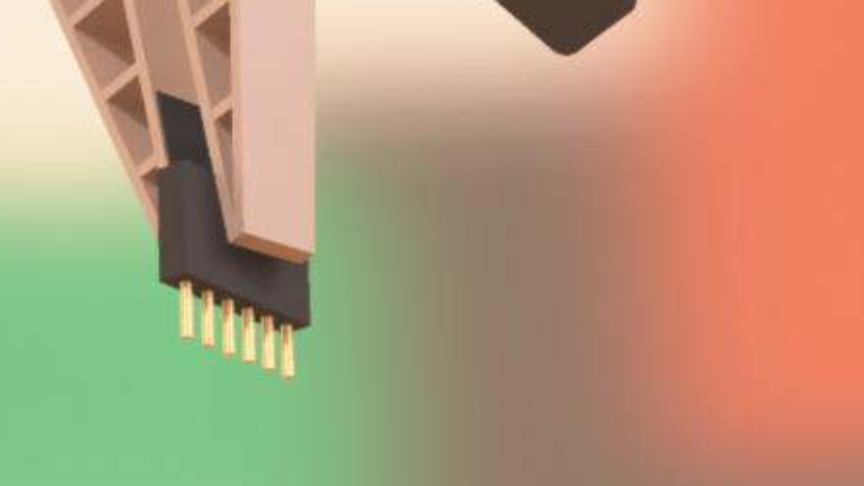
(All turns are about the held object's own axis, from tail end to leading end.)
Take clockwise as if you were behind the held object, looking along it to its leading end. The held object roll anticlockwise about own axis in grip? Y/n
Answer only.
Yes
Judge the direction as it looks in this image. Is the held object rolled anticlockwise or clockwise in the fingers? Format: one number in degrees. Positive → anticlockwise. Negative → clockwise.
-9
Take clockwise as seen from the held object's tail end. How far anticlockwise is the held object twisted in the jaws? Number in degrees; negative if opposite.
9
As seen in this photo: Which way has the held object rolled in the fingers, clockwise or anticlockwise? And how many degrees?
9° clockwise
